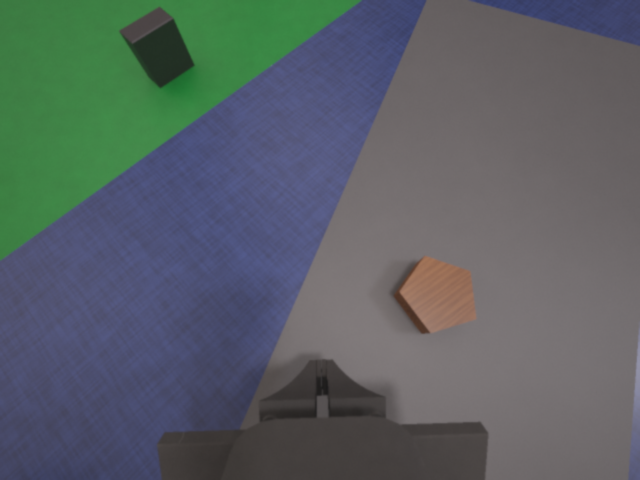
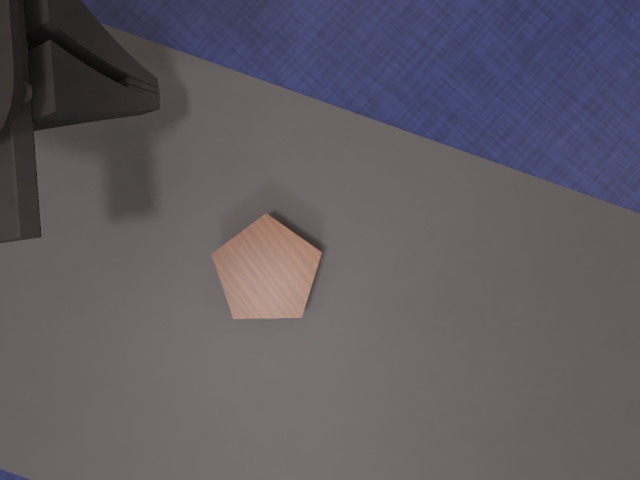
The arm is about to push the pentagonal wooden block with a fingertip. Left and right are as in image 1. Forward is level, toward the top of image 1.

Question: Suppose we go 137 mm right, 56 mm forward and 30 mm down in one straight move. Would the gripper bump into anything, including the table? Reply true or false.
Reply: true
